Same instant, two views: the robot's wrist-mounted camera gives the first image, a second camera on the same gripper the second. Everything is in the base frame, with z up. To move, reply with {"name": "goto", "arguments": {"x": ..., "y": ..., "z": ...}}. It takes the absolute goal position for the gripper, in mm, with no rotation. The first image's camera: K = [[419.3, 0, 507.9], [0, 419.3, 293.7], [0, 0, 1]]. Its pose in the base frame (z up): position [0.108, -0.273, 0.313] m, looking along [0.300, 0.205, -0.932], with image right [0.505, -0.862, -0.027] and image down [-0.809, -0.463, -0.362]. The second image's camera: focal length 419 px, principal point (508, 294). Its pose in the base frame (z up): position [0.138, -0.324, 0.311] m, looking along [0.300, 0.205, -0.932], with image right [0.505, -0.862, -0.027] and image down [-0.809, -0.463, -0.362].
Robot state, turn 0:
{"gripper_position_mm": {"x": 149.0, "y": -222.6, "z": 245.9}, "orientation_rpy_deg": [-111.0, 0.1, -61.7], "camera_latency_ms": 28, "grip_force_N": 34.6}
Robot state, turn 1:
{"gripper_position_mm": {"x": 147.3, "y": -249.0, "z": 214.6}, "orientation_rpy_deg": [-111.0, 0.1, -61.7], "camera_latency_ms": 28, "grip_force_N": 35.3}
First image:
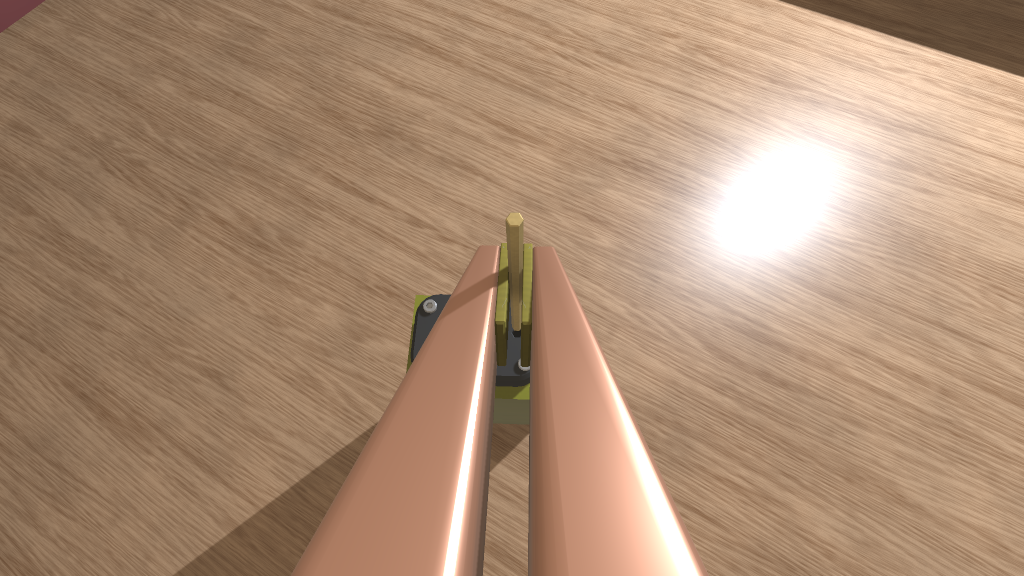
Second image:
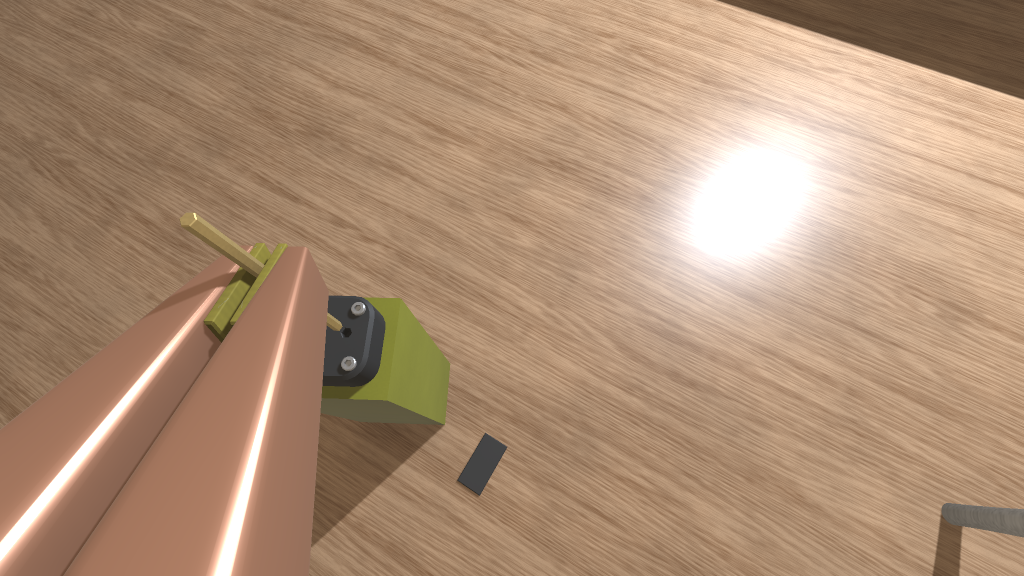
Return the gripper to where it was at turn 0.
{"name": "goto", "arguments": {"x": 149.0, "y": -222.6, "z": 245.9}}
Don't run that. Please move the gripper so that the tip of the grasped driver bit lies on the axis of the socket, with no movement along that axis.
{"name": "goto", "arguments": {"x": 147.3, "y": -249.0, "z": 214.6}}
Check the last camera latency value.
28 ms
